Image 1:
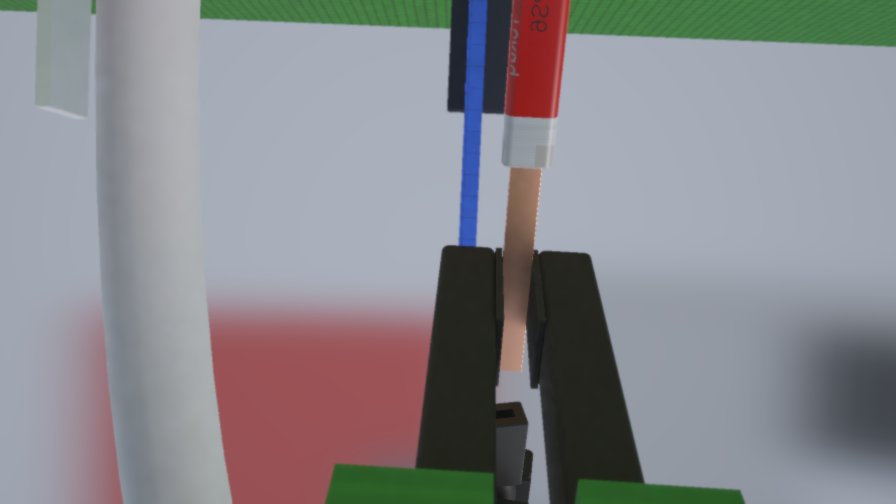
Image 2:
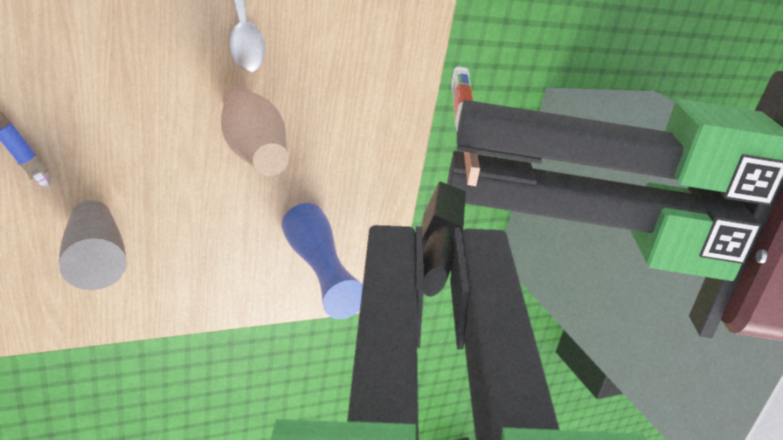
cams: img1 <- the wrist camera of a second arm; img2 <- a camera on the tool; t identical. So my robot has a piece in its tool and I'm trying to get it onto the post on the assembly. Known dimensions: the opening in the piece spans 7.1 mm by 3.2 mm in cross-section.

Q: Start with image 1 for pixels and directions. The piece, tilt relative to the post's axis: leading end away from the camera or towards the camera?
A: towards
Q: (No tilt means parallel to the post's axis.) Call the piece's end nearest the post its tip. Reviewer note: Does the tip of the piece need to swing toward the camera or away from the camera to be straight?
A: The tip needs to swing 4.3° away from the camera.
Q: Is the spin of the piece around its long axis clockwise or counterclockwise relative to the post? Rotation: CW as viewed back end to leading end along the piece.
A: clockwise
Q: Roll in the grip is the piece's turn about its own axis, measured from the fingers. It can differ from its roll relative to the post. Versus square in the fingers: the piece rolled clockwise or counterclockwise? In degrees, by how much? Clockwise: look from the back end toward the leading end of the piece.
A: 19.3° clockwise
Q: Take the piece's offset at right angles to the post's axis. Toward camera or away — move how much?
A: 11 mm toward the camera.
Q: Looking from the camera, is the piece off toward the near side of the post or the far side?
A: Far side
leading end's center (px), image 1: [501, 414]
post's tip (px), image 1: [507, 367]
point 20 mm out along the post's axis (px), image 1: [501, 429]
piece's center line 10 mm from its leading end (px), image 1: [499, 440]
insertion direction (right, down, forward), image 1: [0.04, -0.89, -0.45]
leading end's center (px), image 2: [444, 203]
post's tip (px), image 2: [473, 176]
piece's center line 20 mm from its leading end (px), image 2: [440, 232]
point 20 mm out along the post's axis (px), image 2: [477, 202]
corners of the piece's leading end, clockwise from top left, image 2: [439, 180], [466, 191], [449, 225], [423, 214]
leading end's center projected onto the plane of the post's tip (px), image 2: [443, 173]
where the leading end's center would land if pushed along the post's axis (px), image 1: [508, 343]
